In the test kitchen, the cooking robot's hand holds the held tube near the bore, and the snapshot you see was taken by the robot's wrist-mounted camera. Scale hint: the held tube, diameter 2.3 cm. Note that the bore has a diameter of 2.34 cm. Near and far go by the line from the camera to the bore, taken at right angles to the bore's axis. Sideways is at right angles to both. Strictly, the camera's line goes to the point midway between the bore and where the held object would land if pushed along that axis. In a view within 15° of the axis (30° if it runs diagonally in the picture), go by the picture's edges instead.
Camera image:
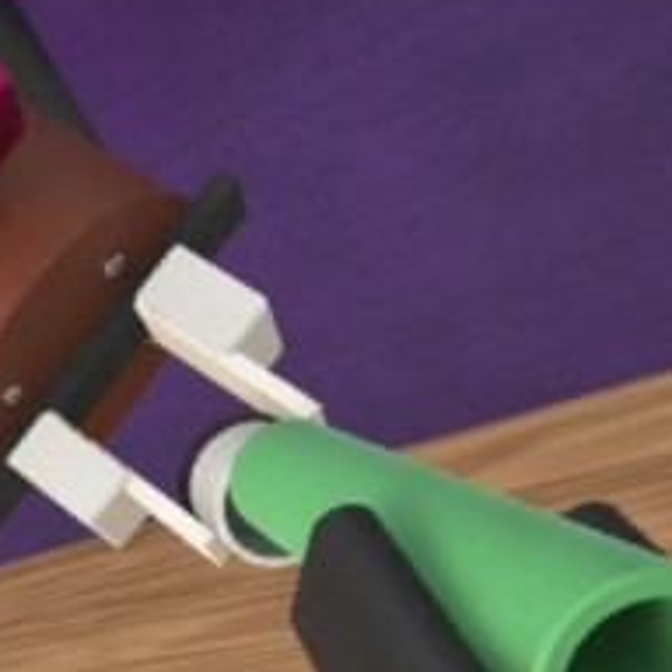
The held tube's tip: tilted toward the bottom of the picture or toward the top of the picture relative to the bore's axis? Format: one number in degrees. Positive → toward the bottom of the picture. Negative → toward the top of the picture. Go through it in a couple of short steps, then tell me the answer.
Tip at (287,476)
50 mm back along its center line: (399,538)
If it were straight, that would be at (398,536)
The difference has a component of 1.9 px toward the bottom of the picture
At about 6.86 px/mm, that's 1.9 / 6.86 = 0.3 mm
Its back end leans asin(0.3 / 50) = 0° that way
Answer: 0
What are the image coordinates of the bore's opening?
(282,502)
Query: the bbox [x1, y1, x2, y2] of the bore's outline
[224, 444, 341, 558]
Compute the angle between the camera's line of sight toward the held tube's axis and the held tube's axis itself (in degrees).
22 deg
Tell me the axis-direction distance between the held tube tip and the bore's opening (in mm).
0.9 mm
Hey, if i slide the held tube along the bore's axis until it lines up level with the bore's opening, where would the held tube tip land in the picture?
(286,475)
